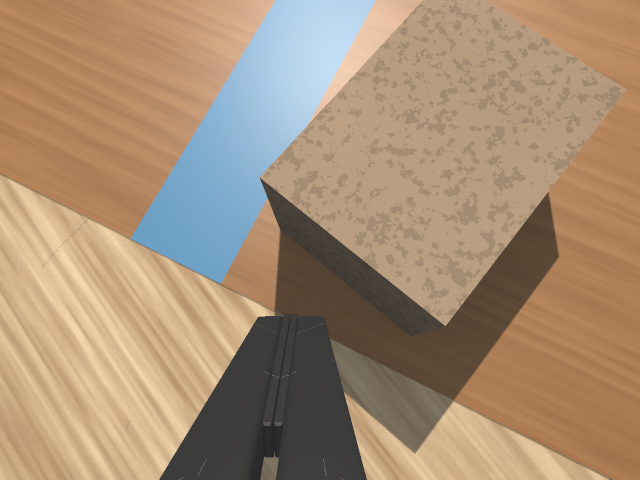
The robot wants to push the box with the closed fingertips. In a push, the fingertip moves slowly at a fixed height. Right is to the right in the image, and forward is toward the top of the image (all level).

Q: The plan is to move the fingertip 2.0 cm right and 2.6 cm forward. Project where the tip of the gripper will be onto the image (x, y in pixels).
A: (370, 227)

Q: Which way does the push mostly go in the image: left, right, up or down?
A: up

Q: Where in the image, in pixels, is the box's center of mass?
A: (427, 170)

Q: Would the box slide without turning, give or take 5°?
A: Yes

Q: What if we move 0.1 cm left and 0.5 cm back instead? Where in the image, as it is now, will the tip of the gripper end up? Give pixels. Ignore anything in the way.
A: (287, 346)
